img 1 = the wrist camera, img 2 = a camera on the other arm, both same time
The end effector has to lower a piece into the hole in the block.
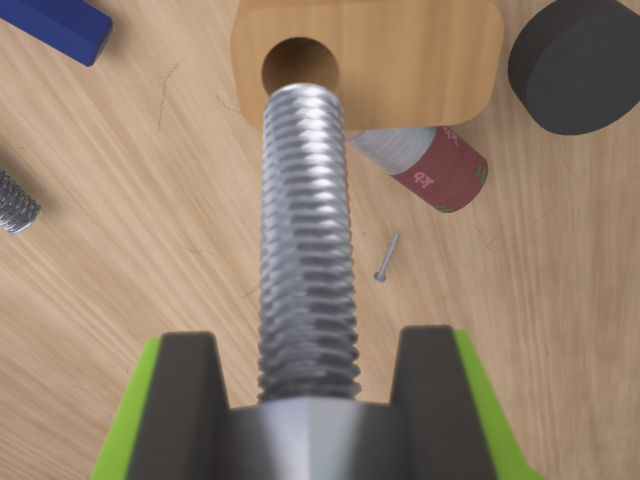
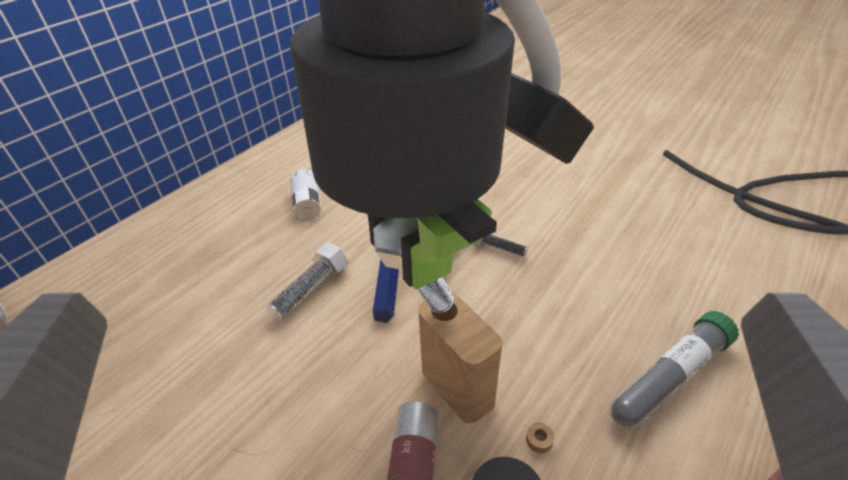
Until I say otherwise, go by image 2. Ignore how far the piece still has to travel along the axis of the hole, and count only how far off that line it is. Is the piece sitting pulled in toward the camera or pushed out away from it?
Pulled in toward the camera, 1.7 mm.

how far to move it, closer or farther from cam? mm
farther, 1.7 mm

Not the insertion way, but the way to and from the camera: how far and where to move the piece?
1.7 mm farther from the camera

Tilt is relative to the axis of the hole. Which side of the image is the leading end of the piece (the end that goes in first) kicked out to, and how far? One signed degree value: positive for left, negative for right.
-17°

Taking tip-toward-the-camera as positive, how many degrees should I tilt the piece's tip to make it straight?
12 degrees

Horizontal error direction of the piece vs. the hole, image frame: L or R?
L

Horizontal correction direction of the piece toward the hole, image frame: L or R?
R

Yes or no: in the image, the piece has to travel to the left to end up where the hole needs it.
No
